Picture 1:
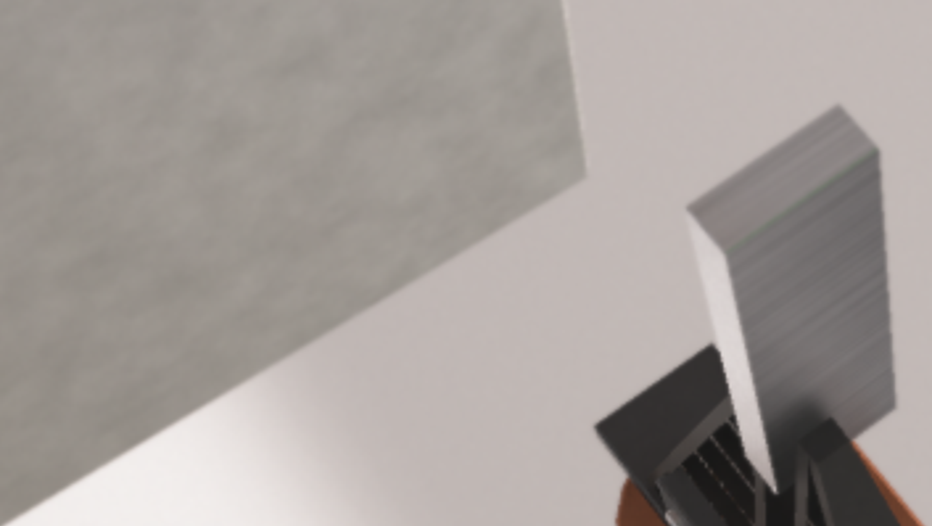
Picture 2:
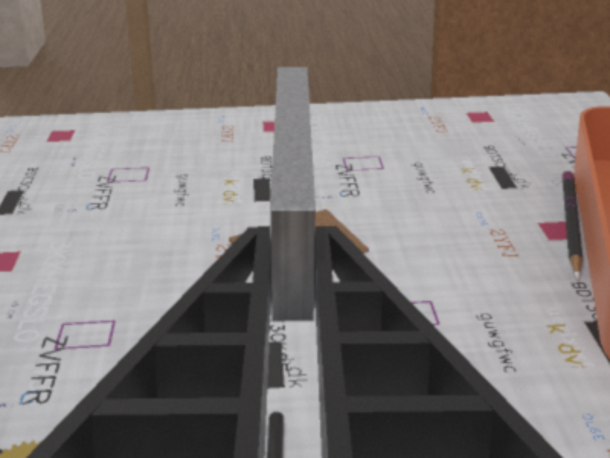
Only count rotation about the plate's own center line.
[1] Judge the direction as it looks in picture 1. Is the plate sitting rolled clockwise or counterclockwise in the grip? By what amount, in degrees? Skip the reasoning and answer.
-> 0 deg
